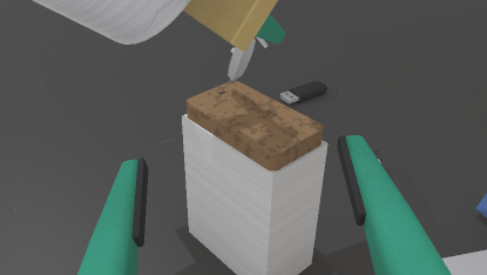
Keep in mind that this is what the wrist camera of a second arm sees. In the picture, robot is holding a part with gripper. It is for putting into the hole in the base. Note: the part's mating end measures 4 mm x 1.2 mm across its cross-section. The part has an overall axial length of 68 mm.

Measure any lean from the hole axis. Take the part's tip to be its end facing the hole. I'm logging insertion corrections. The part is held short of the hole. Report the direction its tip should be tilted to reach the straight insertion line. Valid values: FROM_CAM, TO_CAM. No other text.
TO_CAM
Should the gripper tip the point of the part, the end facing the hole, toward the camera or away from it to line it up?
Toward the camera
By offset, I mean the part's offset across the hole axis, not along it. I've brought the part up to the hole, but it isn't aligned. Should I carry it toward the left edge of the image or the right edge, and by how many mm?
The left edge, 5.0 mm
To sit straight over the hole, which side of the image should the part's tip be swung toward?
Right
